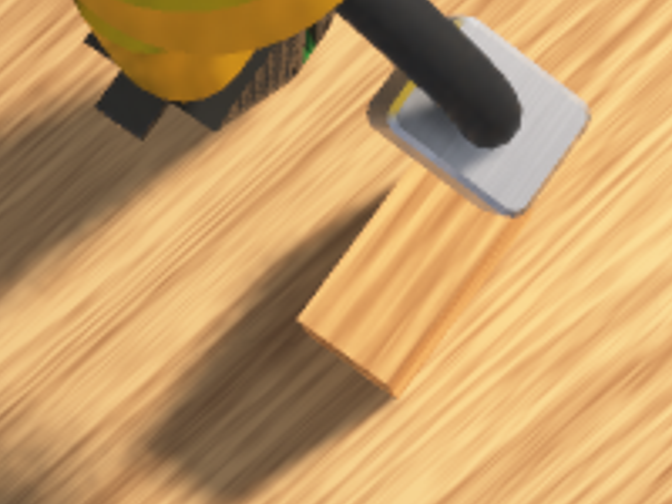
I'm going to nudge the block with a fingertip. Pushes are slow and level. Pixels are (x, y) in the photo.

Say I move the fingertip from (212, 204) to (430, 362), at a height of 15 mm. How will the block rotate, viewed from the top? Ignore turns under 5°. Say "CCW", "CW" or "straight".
CCW
